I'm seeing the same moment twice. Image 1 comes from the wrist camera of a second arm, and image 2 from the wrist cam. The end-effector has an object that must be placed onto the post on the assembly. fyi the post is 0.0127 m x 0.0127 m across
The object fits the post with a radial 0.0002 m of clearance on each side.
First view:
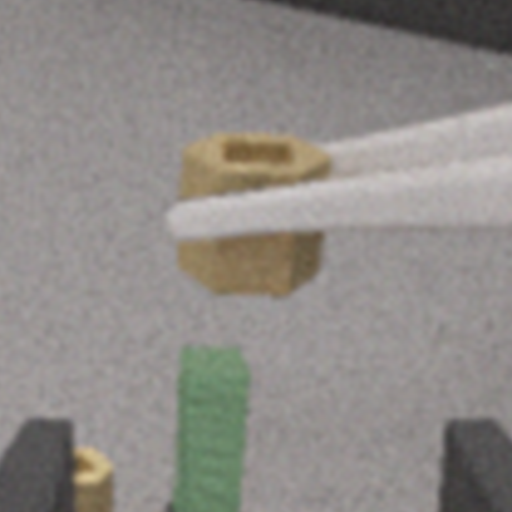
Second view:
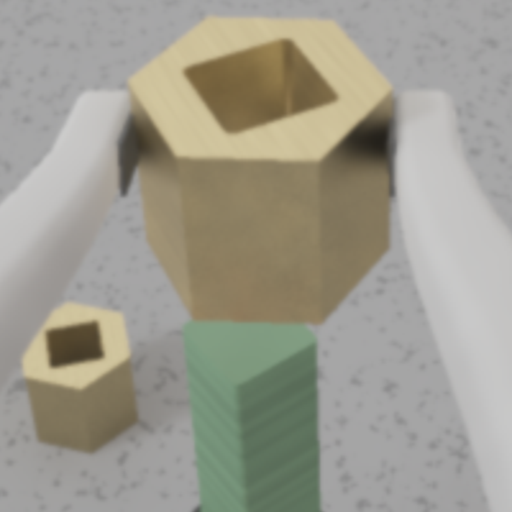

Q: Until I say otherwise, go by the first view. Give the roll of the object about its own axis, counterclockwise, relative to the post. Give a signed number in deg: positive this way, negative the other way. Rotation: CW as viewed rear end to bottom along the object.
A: -10
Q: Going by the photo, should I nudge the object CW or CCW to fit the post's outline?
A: Nudge it 10° CCW.
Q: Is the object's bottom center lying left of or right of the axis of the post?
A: Right
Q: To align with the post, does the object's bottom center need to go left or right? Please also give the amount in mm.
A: Left, 5.6 mm
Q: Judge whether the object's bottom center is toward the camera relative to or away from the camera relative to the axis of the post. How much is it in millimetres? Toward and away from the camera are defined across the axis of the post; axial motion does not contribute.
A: Away, 1.1 mm
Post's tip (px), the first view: (214,360)
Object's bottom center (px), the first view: (248,271)
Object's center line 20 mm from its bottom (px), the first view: (256,171)
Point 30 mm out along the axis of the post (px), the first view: (223,218)
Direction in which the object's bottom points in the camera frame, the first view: [-0.04, 0.84, 0.54]
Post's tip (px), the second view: (249,332)
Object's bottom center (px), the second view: (268,247)
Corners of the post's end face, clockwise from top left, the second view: (179,326), (261,282), (319,339), (235,387)
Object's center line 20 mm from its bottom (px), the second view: (261,110)
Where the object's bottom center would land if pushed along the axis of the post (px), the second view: (273,360)
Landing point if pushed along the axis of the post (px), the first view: (242,359)
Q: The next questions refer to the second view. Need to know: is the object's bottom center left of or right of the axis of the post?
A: Right
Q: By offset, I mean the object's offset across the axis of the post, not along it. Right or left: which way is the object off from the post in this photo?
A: It's off to the right.
